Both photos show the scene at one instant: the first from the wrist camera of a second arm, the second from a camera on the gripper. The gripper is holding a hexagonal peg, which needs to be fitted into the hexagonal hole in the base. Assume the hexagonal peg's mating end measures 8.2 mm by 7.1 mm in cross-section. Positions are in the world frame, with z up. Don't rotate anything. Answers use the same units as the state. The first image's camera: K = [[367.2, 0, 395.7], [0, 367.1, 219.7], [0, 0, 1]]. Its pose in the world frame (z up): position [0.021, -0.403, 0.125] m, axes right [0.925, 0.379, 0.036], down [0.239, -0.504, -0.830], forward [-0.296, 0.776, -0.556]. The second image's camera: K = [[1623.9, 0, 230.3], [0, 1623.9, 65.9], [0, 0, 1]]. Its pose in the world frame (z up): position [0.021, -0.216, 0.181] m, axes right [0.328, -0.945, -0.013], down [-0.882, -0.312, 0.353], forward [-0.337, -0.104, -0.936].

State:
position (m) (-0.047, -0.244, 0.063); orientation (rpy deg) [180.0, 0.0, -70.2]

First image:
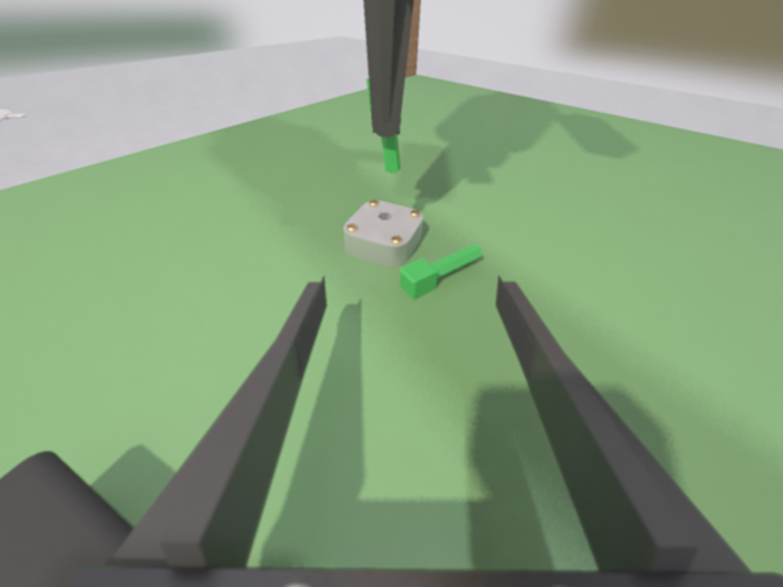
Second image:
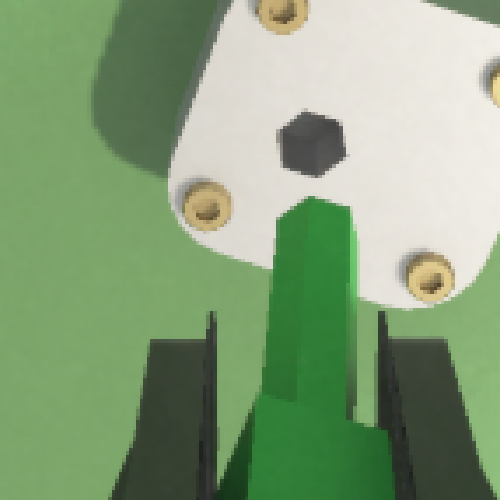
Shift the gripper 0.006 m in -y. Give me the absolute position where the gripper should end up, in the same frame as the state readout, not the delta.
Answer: (-0.047, -0.250, 0.063)
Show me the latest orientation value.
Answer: [180.0, 0.0, -70.2]
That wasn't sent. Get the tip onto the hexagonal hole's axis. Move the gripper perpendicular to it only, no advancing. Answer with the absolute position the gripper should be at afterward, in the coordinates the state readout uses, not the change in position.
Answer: (-0.050, -0.245, 0.063)
